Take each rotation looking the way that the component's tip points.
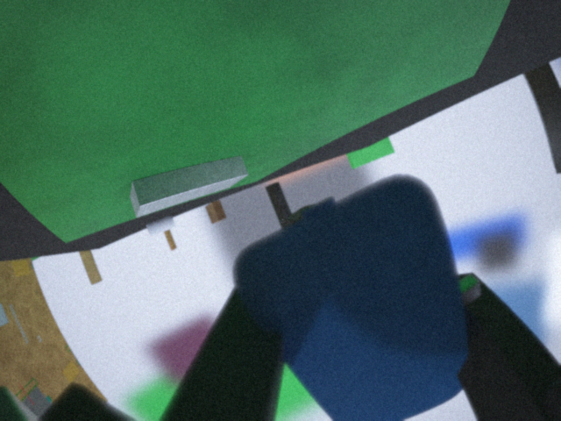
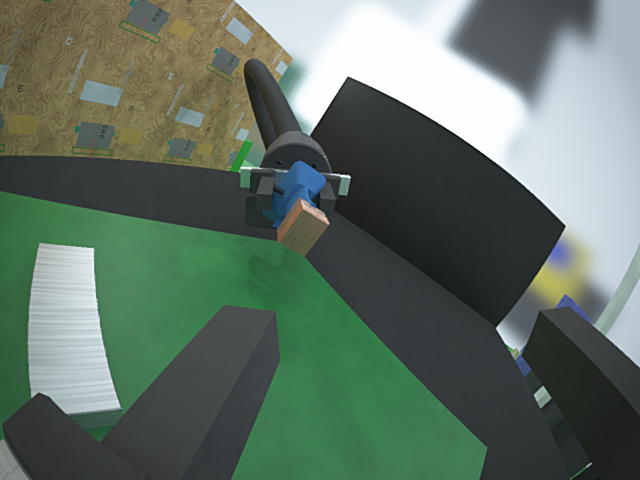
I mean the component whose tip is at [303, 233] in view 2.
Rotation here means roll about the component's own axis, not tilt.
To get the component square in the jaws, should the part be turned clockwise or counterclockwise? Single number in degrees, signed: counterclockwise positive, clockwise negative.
-29

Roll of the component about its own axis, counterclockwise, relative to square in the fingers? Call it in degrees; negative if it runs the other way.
29
